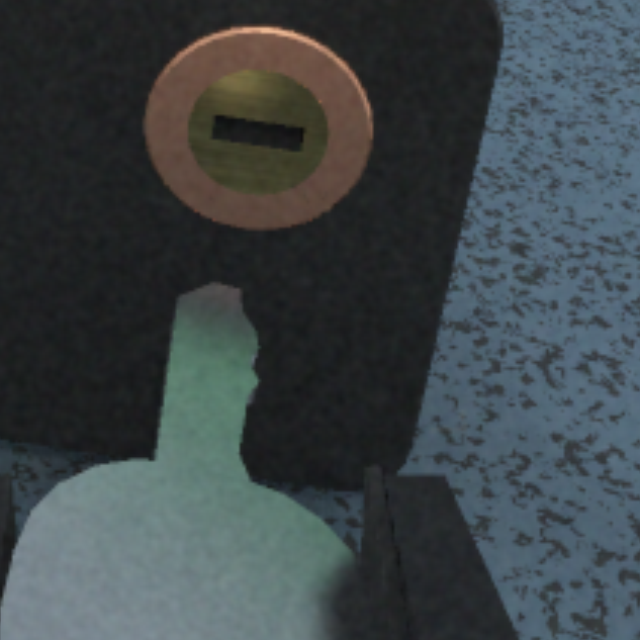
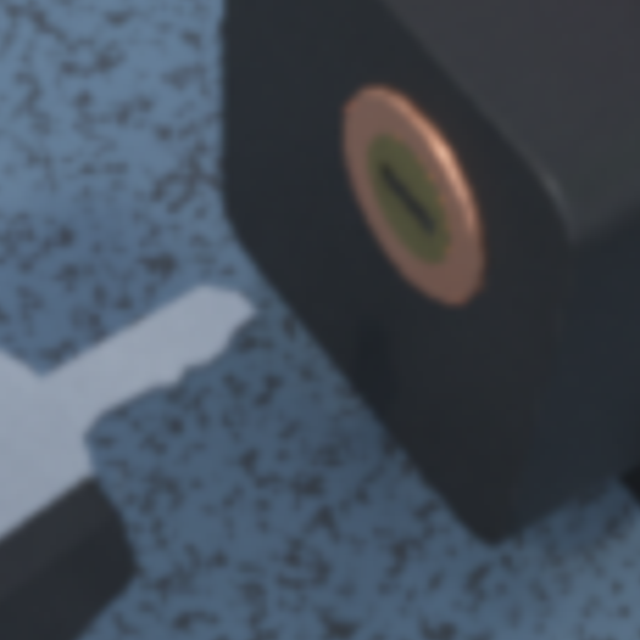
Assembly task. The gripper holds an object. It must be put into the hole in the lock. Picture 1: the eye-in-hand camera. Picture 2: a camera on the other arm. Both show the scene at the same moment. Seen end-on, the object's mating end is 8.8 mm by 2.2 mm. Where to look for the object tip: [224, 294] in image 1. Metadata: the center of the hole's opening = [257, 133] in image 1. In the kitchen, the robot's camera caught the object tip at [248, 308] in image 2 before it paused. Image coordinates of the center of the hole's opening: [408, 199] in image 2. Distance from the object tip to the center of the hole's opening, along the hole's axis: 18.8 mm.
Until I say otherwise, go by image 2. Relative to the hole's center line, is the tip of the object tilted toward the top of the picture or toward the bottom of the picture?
Up
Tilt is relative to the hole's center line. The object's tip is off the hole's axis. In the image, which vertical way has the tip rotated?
Up
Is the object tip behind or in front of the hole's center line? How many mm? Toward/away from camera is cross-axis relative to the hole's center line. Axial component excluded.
6.9 mm behind
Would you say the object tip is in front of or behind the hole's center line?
Behind
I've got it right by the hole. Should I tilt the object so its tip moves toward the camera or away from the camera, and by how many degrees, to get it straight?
Tip away from the camera, 4°
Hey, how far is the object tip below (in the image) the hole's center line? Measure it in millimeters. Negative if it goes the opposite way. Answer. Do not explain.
+2.2
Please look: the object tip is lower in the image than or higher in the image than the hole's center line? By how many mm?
2.2 mm lower
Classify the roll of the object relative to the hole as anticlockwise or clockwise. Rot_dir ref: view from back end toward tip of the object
Clockwise
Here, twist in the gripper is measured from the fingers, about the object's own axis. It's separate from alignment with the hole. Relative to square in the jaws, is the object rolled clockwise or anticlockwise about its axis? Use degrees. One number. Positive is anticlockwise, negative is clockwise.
-13
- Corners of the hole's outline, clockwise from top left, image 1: [214, 114], [305, 127], [300, 152], [211, 138]
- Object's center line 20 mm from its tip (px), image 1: [208, 459]
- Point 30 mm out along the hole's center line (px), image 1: [248, 308]
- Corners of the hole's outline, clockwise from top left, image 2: [383, 159], [436, 221], [433, 239], [380, 178]
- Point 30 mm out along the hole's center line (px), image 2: [165, 328]
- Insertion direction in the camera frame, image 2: [0.83, -0.48, 0.27]
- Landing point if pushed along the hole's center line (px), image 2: [393, 230]
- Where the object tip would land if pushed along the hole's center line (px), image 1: [232, 188]
